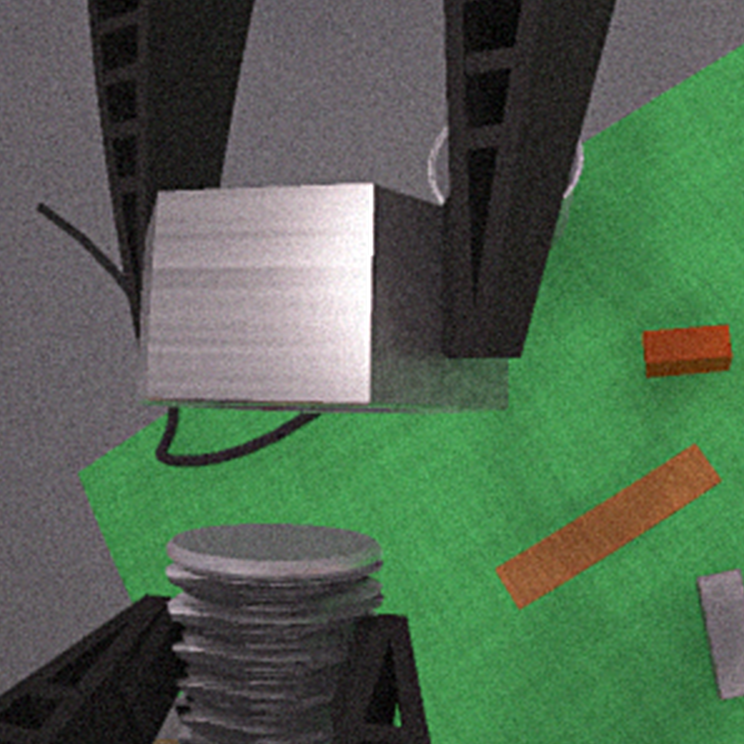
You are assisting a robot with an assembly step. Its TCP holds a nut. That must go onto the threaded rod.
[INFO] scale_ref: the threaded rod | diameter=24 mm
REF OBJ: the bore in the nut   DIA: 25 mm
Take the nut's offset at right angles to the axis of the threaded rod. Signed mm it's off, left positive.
-4.2 mm

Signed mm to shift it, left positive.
4.2 mm

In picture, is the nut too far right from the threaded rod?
Yes

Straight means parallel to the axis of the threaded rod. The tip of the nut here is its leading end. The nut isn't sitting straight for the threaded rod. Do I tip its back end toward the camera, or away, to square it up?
Toward

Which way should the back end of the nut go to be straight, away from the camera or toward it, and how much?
Toward the camera, 3 degrees.

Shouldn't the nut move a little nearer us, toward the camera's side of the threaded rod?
Yes
